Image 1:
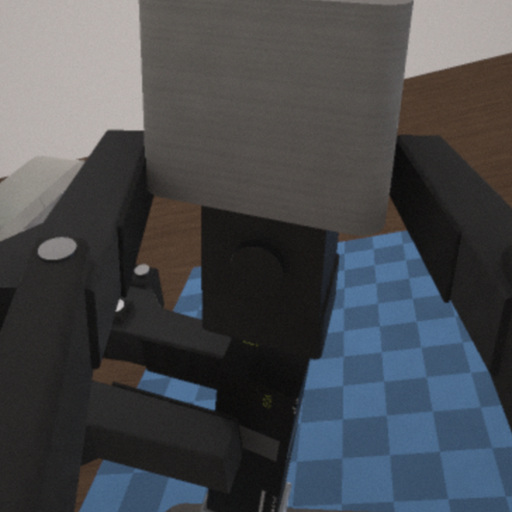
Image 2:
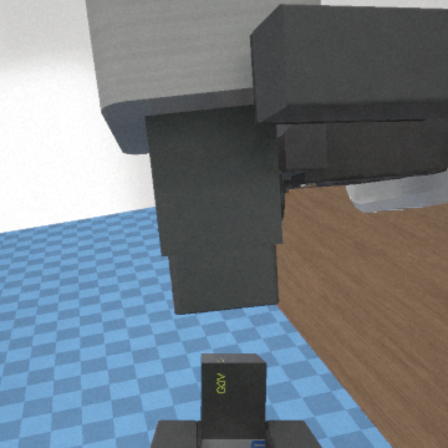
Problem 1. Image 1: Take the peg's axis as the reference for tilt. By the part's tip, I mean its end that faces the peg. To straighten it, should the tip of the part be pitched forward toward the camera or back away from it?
The tip should be pitched back away from the camera.
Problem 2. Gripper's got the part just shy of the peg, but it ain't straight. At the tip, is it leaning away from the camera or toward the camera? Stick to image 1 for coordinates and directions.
Toward
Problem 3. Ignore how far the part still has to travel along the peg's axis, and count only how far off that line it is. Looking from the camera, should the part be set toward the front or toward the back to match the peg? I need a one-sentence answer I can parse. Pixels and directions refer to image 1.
It should be set toward the front.
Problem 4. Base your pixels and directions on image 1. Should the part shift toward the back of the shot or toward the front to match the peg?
Toward the front
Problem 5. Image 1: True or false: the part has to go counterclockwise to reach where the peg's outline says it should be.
False.
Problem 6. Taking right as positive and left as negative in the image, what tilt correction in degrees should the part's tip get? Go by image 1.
-4°
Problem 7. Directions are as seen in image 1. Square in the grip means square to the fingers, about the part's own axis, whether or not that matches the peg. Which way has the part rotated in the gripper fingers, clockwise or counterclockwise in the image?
Clockwise
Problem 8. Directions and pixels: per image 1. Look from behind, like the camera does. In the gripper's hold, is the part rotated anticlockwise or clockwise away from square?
It's rotated clockwise by 18 degrees.
